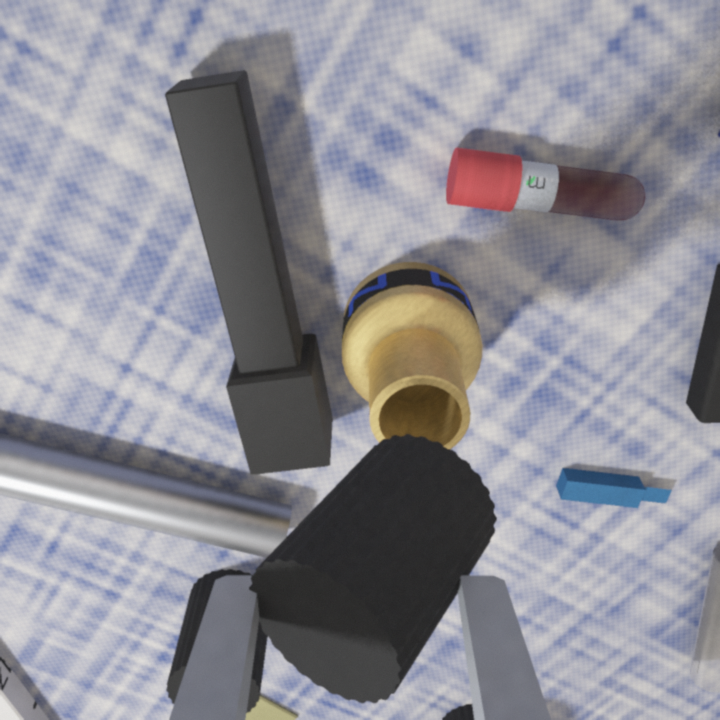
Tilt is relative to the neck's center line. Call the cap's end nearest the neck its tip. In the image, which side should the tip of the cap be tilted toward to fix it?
Left

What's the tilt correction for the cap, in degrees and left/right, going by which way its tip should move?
31° left

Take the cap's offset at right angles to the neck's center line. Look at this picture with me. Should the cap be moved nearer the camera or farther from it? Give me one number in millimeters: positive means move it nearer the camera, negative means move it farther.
+2 mm

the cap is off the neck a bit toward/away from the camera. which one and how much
away, 2 mm

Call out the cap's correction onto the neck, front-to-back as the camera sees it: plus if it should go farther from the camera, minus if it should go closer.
-2 mm
